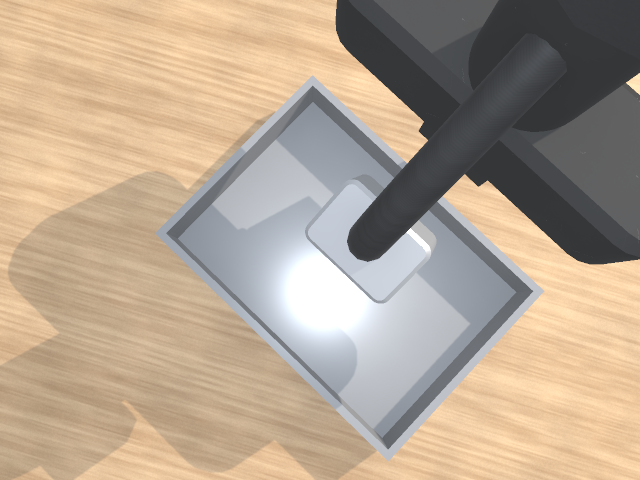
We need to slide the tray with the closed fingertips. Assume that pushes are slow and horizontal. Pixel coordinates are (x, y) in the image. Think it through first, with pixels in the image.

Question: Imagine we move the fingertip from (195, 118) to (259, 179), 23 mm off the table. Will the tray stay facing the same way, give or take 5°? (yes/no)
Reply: Center of mass: (347, 264)
The line of the push goes through the center of mass.
That leaves almost no lever to turn it.
Answer: yes
